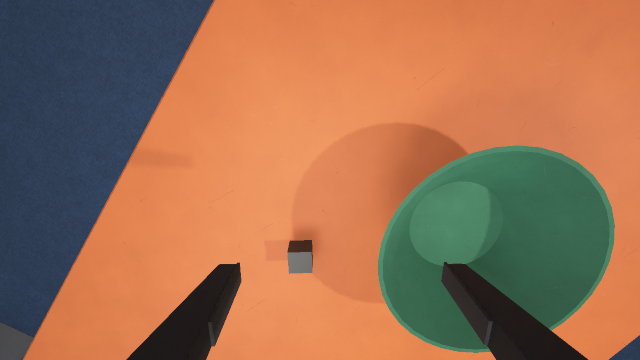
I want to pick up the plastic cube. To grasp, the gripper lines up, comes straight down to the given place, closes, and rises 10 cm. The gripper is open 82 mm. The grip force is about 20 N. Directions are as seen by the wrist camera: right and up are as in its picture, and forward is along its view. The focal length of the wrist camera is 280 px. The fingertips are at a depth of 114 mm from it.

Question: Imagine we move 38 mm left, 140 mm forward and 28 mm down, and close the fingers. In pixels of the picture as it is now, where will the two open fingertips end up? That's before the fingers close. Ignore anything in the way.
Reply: (242, 252) and (332, 251)

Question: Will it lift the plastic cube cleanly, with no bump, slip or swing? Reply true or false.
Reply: true

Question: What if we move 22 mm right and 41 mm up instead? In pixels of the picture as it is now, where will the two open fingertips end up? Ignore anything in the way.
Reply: (295, 170) and (496, 170)

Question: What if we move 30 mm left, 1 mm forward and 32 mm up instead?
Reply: (168, 192) and (368, 192)

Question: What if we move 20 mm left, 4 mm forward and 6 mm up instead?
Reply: (195, 254) and (389, 254)

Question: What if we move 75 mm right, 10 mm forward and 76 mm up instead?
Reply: (416, 93) and (599, 94)

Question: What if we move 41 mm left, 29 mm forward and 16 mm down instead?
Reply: (177, 283) and (338, 283)

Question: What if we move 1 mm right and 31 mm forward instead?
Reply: (260, 252) and (419, 252)

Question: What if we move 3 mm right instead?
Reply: (248, 271) and (449, 271)

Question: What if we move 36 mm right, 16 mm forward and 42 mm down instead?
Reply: (327, 351) and (503, 350)
